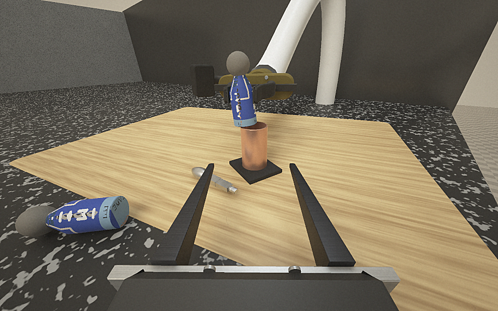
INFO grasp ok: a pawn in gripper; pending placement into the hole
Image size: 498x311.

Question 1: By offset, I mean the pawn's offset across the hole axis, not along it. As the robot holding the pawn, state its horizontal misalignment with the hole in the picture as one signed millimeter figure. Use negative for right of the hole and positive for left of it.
+9.6 mm
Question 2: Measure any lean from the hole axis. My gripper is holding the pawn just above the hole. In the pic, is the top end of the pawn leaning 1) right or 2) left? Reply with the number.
2
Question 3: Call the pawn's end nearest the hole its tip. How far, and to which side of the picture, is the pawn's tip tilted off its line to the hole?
5° to the right
